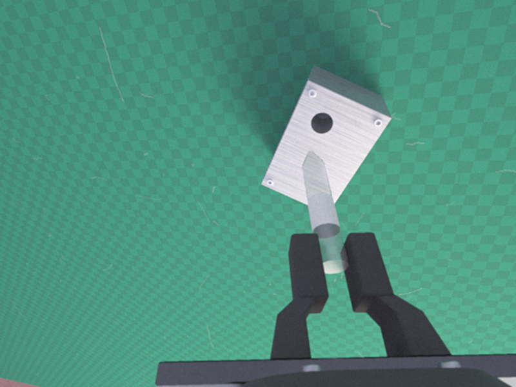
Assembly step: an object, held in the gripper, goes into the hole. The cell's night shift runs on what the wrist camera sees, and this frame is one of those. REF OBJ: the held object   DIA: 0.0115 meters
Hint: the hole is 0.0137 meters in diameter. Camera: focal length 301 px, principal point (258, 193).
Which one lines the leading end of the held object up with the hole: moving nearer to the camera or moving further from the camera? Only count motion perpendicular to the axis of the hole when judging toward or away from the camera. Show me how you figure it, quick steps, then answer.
Tip at (310, 152), hole at (321, 123)
Gap along the axis ≈ 36.7 mm
Pushed straight in, it lands at (315, 128)
Its miss has a component of 5.8 px further from the camera
Scale that way ≈ 1.55 px/mm
Offset = 5.8 / 1.55 = 3.7 mm
=> Nearer

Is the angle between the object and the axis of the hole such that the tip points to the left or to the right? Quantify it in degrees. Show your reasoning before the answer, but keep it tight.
Tip at (310, 152)
50 mm back along its center line: (326, 231)
If it were straight, that would be at (299, 205)
The difference has a component of 31.8 px to the right
At about 2.5 px/mm, that's 31.8 / 2.5 = 12.7 mm
Its rear end leans asin(12.7 / 50) = 15° that way, so its tip points to the left
=> 15° left

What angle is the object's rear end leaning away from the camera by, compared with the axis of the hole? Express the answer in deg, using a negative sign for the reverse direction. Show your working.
Tip at (310, 152)
50 mm back along its center line: (326, 231)
If it were straight, that would be at (299, 205)
The difference has a component of 26.3 px further from the camera
At about 1.96 px/mm, that's 26.3 / 1.96 = 13.4 mm
Its rear end leans asin(13.4 / 50) = 16° that way, so its tip points nearer to the camera
=> 16

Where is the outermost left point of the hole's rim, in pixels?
(310, 121)

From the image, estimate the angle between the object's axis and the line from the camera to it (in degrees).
43

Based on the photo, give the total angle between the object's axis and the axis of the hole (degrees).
22
